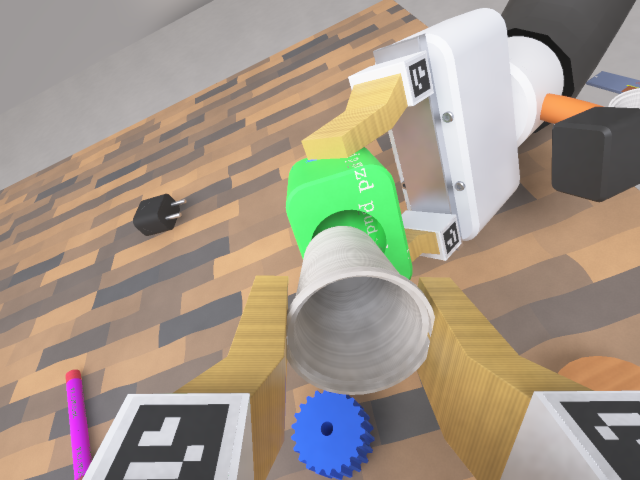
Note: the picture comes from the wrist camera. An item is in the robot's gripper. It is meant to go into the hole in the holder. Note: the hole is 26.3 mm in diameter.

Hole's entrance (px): [348, 245]
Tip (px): [341, 260]
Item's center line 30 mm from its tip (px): [354, 317]
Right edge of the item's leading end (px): [377, 251]
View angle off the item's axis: 29°
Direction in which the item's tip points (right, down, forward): [-0.04, -0.41, 0.91]
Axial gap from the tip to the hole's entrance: 9.4 mm
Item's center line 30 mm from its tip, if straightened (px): [354, 317]
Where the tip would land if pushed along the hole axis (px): [338, 247]
